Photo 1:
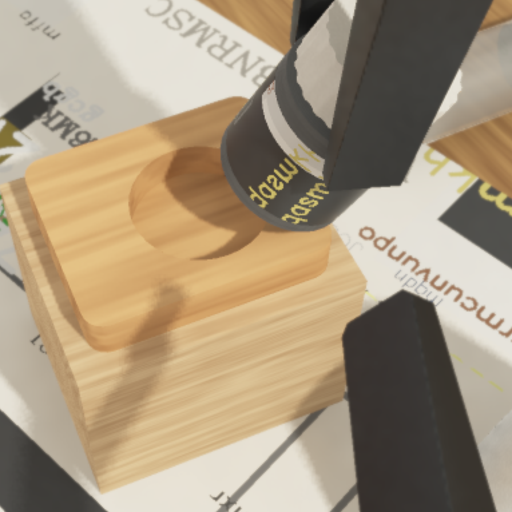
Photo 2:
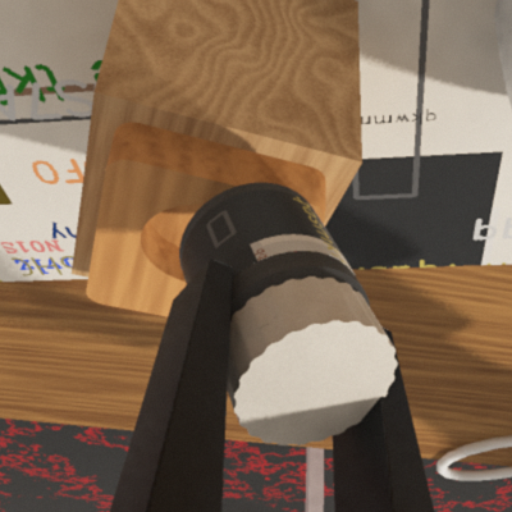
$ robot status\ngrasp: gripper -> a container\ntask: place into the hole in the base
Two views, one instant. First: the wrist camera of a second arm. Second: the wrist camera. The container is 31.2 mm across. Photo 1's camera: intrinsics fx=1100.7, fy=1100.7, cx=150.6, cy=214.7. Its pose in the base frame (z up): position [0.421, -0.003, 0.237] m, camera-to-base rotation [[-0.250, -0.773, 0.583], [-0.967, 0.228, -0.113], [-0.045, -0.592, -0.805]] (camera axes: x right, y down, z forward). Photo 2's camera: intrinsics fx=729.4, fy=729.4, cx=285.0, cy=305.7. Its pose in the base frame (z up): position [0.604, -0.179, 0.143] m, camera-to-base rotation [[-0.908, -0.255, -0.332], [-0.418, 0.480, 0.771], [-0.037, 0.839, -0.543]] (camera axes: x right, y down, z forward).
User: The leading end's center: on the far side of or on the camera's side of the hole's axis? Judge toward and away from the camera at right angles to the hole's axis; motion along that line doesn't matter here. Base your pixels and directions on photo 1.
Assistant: far side

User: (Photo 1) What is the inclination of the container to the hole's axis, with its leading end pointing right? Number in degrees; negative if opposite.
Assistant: -25

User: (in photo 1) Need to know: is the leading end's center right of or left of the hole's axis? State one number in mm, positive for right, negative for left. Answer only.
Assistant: 18

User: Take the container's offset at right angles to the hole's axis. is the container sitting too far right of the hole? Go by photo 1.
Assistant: yes

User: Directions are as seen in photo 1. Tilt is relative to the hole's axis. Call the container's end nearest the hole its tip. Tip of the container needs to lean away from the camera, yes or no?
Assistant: No
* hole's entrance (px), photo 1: [199, 201]
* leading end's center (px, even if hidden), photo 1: [280, 173]
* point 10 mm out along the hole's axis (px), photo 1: [199, 173]
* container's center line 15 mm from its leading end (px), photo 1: [314, 137]
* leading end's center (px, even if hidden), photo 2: [248, 241]
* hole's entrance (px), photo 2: [208, 248]
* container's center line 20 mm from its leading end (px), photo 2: [274, 297]
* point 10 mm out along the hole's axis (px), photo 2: [204, 282]
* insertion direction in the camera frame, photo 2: [0.04, -0.84, 0.54]
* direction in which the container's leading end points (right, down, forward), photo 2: [-0.30, -0.62, 0.73]
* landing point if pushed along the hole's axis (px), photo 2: [250, 211]
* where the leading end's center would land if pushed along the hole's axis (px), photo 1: [278, 197]
